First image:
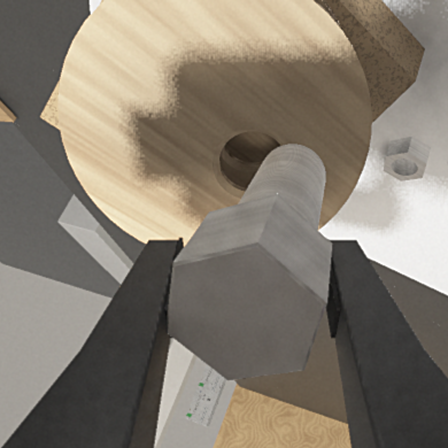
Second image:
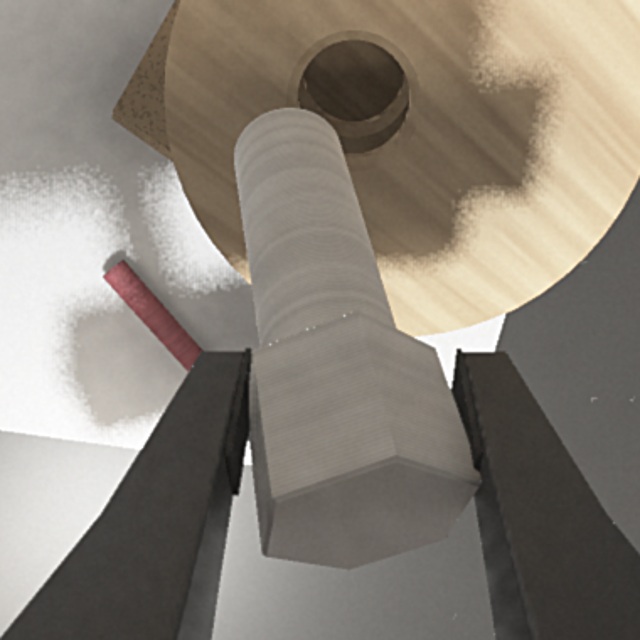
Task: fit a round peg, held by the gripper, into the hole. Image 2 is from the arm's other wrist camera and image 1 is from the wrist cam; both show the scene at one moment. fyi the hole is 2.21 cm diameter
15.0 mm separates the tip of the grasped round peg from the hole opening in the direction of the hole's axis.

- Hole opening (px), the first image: (252,166)
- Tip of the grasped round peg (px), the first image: (292,177)
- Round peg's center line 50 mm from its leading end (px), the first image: (264,253)
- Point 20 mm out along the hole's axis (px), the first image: (252,199)
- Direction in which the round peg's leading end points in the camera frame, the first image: [0.19, -0.49, 0.85]
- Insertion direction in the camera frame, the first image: [0.00, -0.67, 0.74]
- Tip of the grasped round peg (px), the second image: (288,159)
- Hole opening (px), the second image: (353,105)
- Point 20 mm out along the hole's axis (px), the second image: (353,144)
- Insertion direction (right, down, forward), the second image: [0.00, -0.67, 0.74]
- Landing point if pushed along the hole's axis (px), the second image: (294,129)
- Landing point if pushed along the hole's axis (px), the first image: (289,153)

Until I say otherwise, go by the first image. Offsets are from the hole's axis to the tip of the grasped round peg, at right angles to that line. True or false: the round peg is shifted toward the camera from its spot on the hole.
True

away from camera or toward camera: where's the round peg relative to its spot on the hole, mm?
toward camera, 3.5 mm

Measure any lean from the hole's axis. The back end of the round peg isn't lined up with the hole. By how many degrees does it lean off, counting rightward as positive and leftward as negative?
-10°

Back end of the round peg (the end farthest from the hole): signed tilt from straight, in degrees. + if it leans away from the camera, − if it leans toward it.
-13°

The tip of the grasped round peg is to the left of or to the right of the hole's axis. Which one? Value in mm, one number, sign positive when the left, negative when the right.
-12.2

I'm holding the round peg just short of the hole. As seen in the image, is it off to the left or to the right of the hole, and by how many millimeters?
To the right, 12.2 mm

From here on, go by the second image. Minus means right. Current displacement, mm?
11.2 mm

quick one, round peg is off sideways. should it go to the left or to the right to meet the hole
to the right
